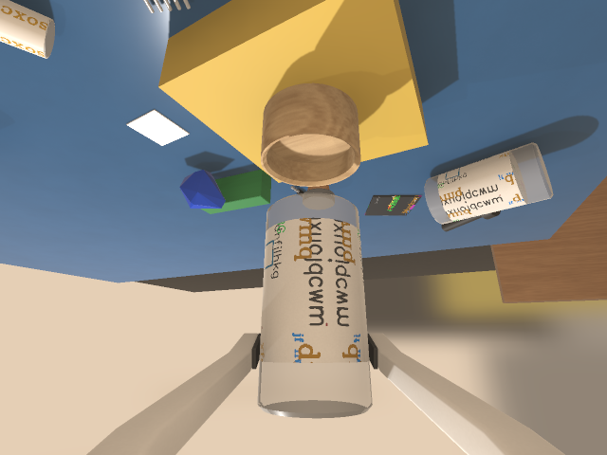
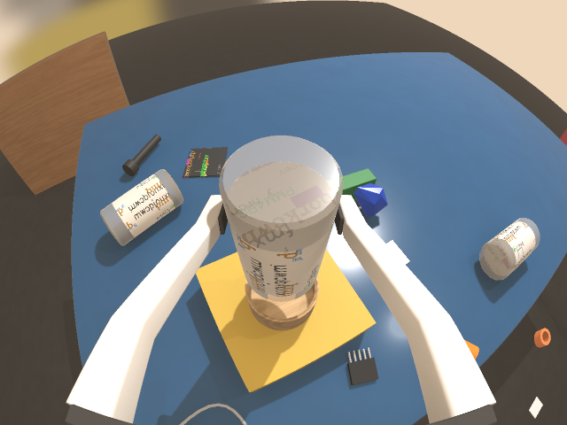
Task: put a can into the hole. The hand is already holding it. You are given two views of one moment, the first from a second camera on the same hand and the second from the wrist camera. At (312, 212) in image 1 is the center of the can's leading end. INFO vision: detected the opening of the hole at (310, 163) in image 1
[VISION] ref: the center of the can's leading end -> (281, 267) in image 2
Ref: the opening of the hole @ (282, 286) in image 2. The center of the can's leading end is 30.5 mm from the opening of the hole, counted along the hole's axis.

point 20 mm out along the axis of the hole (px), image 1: (310, 193)
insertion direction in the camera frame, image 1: [0.00, -0.94, 0.34]
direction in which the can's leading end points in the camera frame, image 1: [0.00, -0.93, 0.37]
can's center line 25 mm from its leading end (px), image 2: (281, 251)
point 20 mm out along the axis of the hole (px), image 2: (282, 276)
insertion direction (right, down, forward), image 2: [0.00, 0.59, 0.81]
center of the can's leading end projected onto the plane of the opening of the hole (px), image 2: (281, 283)
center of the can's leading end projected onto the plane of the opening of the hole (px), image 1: (312, 165)

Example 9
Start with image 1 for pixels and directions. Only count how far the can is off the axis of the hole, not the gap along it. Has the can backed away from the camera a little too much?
Yes

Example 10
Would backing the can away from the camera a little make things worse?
Yes

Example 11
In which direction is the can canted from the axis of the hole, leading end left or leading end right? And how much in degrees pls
0 degrees

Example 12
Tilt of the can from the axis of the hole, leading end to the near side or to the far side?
far side

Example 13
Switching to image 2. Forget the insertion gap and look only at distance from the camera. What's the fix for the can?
Move it toward the camera.

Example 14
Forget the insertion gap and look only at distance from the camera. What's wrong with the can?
Too far from the camera.
